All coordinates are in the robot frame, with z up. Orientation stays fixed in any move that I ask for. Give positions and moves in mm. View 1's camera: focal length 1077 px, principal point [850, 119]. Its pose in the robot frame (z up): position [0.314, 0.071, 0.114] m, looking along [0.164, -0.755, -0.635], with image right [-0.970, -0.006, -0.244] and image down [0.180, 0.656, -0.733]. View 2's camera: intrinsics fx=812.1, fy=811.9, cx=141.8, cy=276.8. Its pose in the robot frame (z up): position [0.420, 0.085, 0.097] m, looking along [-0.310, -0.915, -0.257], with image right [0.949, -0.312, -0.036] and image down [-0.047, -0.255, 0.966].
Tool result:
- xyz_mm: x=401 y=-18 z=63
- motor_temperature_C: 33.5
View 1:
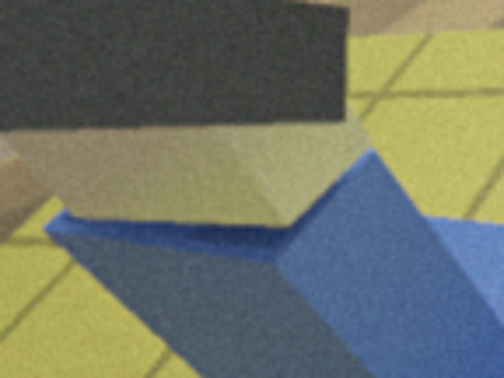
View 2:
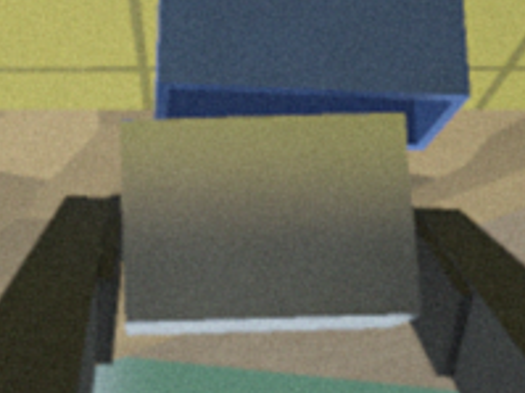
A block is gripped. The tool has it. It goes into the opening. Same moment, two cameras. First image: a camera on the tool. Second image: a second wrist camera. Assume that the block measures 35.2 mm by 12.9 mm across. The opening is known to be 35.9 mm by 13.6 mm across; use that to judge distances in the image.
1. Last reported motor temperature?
33.5 C

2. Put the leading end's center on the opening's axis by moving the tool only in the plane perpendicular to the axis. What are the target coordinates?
x=407 y=-21 z=63
